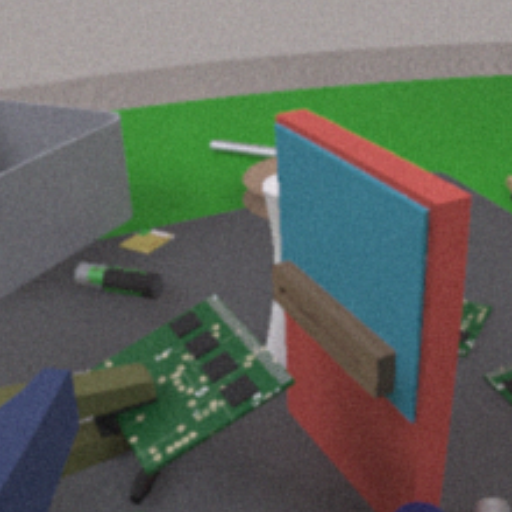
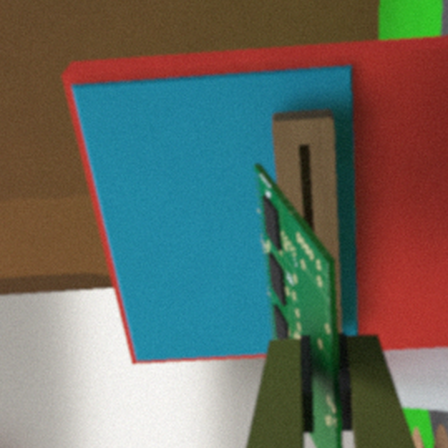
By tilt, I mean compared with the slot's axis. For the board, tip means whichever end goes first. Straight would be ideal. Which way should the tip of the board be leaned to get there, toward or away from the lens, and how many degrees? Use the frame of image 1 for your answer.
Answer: Away from the lens, 10°
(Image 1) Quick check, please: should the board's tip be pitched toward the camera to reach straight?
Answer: No
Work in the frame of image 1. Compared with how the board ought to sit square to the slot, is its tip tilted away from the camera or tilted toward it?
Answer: Toward it
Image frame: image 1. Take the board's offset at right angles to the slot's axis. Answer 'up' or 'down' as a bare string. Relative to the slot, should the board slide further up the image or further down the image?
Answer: down
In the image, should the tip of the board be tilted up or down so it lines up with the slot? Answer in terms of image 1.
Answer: down
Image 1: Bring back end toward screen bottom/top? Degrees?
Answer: Toward screen top, 14°
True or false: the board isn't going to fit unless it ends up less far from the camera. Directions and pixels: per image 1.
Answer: False
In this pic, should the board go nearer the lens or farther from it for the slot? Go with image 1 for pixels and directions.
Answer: Farther
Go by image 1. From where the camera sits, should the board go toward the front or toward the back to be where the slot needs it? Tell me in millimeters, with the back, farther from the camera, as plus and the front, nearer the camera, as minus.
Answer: +12.6 mm
